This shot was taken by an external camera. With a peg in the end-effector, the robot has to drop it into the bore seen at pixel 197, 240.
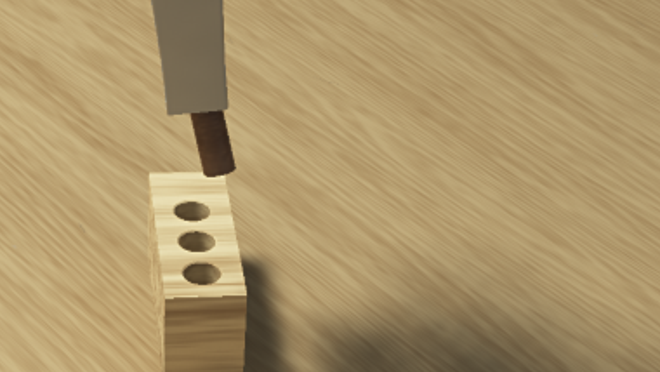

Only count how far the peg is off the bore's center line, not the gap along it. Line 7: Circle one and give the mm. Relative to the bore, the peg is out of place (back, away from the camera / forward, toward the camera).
Forward, toward the camera, 17.9 mm
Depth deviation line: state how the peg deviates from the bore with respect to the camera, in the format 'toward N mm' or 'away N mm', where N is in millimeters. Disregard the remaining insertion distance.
toward 17.9 mm
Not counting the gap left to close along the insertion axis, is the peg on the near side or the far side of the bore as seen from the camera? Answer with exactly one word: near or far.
near
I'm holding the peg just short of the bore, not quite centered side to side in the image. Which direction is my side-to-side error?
Rightward.
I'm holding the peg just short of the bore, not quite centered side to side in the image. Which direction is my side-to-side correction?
Leftward.
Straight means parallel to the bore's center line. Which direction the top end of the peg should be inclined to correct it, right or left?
It should be inclined to the right.
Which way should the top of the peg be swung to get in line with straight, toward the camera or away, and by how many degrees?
Toward the camera, 15.9°
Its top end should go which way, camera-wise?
Toward the camera.
